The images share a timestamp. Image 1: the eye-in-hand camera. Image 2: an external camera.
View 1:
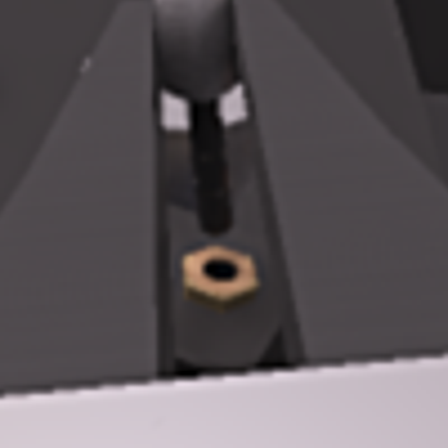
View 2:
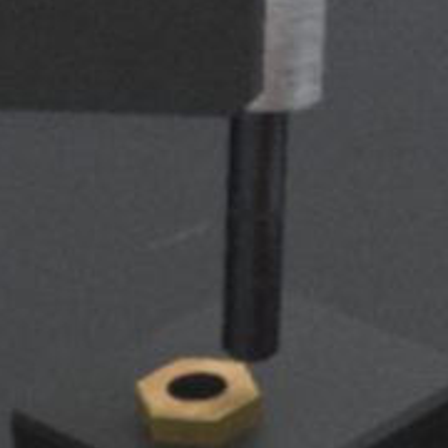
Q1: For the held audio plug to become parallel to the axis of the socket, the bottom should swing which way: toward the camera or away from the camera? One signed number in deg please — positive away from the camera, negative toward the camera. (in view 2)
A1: 7.8
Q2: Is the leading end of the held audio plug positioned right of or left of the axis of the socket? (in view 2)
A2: right
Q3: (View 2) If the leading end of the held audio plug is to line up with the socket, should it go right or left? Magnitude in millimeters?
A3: left, 6.2 mm
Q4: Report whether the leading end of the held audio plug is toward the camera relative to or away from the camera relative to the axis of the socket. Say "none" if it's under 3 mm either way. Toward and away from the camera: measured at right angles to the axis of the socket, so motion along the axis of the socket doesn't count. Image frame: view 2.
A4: none
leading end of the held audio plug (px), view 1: [216, 229]
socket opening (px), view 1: [220, 270]
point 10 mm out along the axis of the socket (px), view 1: [225, 225]
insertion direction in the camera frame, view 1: [-0.05, 0.87, 0.48]
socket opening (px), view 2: [196, 387]
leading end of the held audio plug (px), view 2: [250, 355]
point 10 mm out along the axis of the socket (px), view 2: [188, 306]
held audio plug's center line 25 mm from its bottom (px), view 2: [257, 137]
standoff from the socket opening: 4.2 mm
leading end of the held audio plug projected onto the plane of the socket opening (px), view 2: [253, 389]
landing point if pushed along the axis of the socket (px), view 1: [214, 247]
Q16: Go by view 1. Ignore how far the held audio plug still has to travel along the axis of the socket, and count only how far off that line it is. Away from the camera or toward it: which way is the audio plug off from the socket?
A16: away
